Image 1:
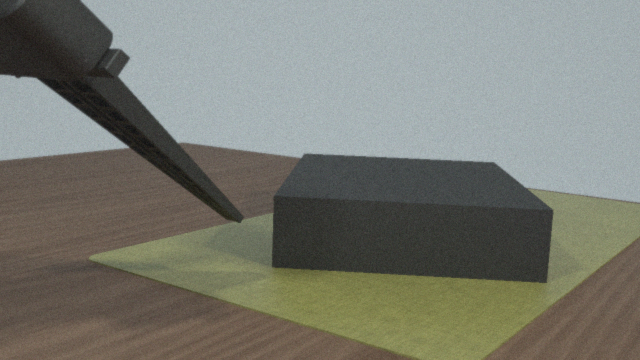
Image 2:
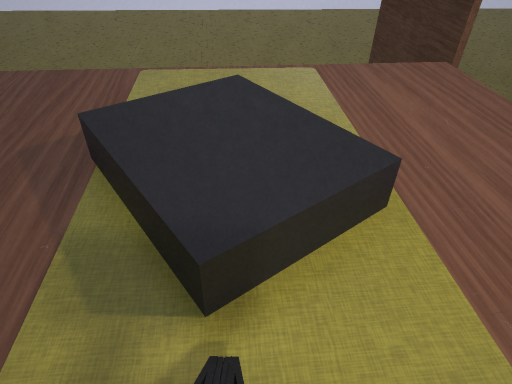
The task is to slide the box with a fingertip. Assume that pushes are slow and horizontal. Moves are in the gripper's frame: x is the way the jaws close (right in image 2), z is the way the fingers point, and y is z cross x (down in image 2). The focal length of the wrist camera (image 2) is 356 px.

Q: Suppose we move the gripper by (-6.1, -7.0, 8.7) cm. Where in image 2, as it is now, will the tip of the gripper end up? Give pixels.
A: (140, 186)

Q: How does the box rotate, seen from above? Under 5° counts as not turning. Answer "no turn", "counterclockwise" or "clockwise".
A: no turn

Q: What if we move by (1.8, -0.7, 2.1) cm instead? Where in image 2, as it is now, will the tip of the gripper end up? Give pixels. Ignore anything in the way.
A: (268, 324)

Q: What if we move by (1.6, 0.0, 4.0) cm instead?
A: (262, 325)

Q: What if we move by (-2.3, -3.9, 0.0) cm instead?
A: (166, 261)

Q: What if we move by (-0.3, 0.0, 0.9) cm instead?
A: (217, 351)

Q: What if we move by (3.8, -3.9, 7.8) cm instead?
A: (298, 238)
